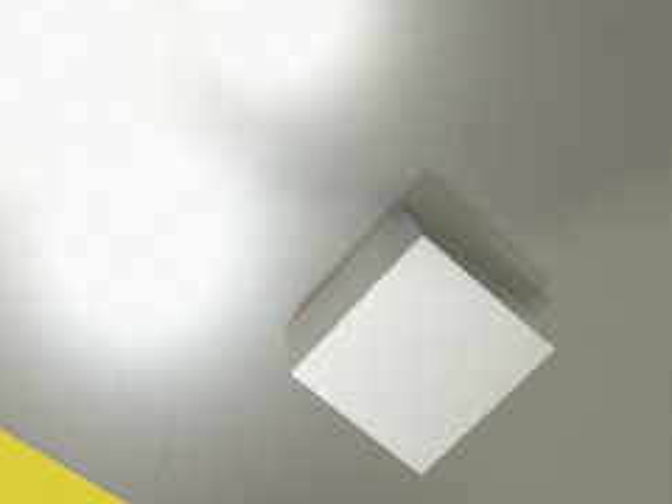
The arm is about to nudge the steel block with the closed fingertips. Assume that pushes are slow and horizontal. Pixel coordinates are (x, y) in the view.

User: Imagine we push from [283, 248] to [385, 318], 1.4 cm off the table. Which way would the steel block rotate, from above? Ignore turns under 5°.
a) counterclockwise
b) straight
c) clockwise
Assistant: b
